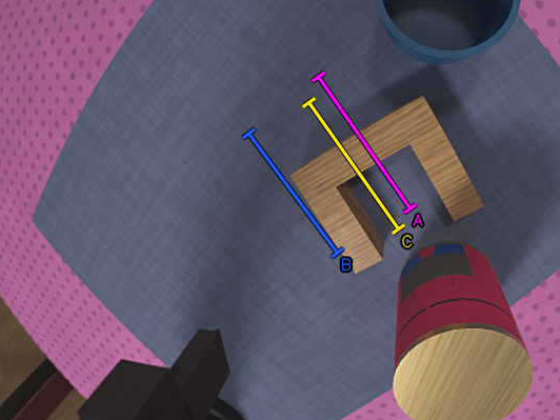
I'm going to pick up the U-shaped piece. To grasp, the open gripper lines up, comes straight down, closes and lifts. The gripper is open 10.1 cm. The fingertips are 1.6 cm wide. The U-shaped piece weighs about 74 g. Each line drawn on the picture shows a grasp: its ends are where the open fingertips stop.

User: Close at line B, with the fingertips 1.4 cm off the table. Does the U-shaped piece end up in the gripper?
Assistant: No
